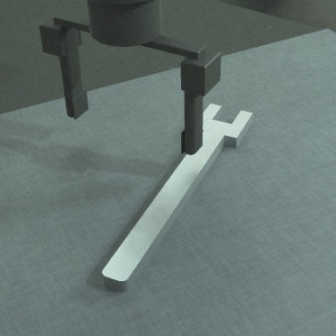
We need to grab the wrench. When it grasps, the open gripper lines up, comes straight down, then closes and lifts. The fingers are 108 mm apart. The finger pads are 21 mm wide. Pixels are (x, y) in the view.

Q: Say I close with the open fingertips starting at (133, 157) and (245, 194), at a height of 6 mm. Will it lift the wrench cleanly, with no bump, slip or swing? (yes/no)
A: yes
